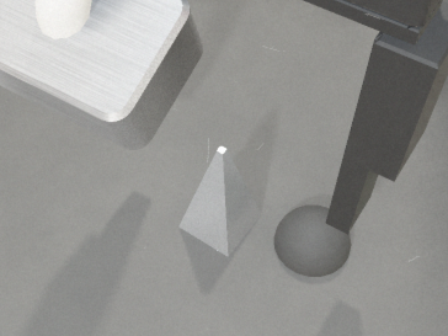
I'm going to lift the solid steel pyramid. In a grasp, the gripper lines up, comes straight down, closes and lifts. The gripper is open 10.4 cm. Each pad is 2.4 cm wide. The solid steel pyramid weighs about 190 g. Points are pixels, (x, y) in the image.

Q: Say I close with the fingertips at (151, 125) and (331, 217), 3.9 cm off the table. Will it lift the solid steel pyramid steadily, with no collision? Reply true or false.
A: true
